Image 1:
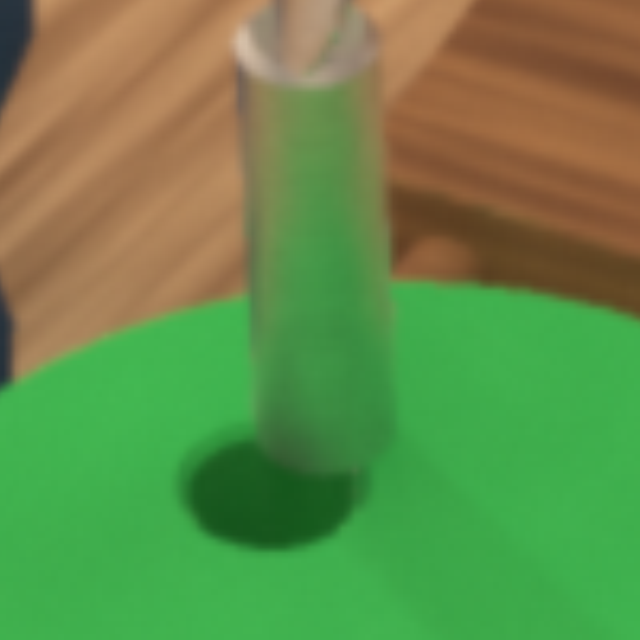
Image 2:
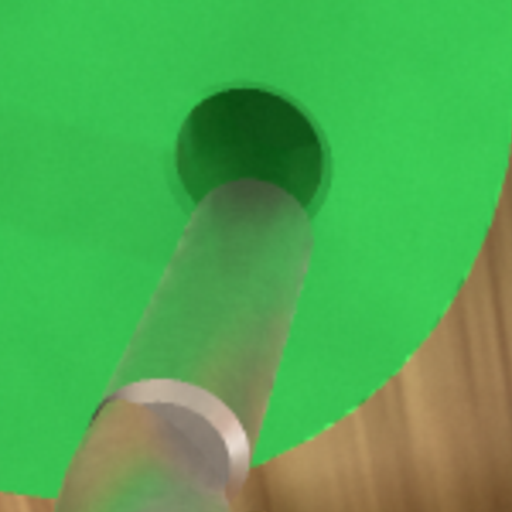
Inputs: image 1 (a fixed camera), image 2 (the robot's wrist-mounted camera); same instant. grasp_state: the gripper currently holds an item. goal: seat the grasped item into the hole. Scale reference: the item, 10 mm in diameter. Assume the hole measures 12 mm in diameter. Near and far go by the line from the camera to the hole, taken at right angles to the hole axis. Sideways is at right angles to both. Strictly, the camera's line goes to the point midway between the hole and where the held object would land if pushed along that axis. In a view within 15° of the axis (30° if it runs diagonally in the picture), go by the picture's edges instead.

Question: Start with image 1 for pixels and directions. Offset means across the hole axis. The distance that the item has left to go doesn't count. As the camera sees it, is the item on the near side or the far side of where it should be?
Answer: the far side

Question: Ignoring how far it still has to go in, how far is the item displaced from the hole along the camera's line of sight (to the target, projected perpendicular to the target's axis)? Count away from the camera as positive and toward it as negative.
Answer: +5 mm

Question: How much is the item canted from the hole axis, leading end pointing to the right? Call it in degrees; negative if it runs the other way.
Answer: 1.5

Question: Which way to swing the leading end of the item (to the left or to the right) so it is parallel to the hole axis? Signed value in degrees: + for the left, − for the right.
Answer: 1.5

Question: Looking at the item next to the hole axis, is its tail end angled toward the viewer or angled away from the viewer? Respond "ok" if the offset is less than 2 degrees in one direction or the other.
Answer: ok

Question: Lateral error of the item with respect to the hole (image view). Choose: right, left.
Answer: Right

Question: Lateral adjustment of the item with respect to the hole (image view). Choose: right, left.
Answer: Left
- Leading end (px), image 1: [326, 437]
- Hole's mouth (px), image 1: [272, 483]
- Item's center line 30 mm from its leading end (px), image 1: [311, 111]
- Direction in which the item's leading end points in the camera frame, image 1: [0.06, 0.78, 0.63]
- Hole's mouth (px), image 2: [247, 163]
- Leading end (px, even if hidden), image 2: [253, 233]
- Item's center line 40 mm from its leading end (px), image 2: [155, 484]
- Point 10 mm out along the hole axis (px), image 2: [224, 209]
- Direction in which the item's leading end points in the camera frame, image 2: [0.04, -0.41, 0.91]
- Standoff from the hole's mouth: 0 mm
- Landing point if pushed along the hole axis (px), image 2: [253, 232]
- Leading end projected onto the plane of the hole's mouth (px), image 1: [326, 440]
